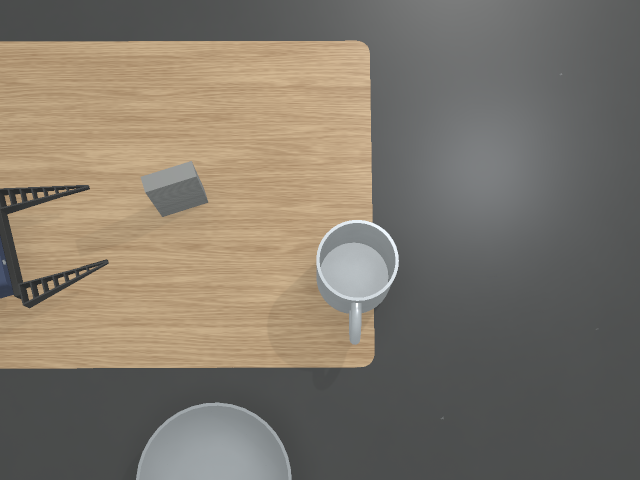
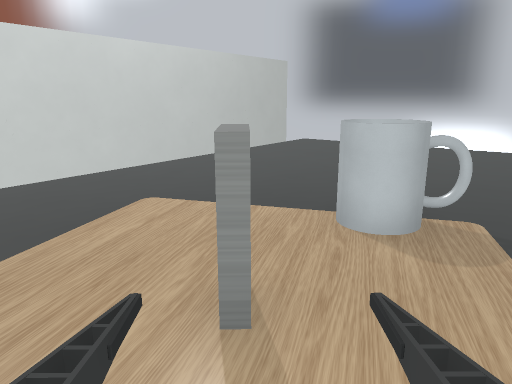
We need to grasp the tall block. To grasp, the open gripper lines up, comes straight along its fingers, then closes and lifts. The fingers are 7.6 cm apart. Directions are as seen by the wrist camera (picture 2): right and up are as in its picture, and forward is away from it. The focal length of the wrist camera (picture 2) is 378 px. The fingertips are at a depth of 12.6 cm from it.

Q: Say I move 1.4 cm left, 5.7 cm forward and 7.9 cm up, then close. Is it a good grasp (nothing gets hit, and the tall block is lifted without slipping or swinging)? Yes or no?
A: No

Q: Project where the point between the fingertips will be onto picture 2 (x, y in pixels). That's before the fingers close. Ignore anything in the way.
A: (227, 103)

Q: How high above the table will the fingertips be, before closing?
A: 11.3 cm
